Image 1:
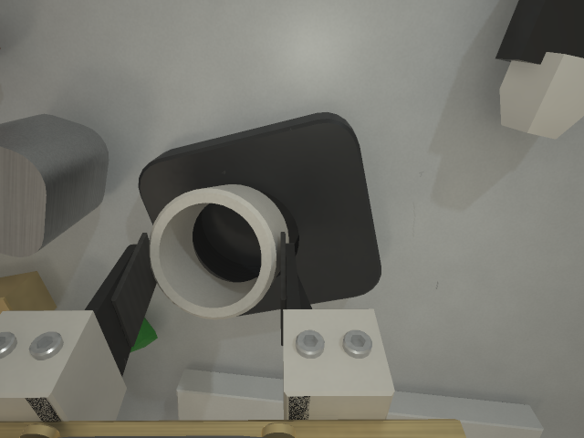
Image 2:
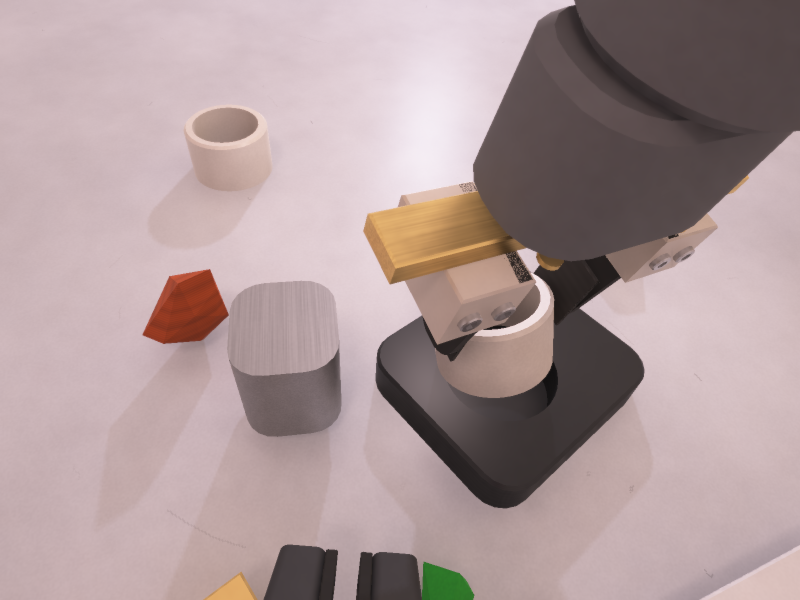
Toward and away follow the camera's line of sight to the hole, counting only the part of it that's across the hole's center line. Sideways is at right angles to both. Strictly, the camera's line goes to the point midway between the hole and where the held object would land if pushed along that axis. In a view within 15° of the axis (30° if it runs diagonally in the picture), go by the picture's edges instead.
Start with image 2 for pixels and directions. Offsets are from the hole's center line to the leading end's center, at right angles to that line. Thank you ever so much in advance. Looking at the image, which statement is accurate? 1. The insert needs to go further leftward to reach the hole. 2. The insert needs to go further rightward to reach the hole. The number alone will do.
2

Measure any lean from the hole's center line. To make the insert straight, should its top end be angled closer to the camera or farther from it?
It should be angled closer to the camera.

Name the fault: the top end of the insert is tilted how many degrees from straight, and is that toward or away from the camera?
7 degrees away from the camera

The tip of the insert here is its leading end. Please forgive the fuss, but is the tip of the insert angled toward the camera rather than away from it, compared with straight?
Yes

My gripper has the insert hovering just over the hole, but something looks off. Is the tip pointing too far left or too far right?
Too far right.

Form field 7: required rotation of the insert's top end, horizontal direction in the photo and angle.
Right, 16°
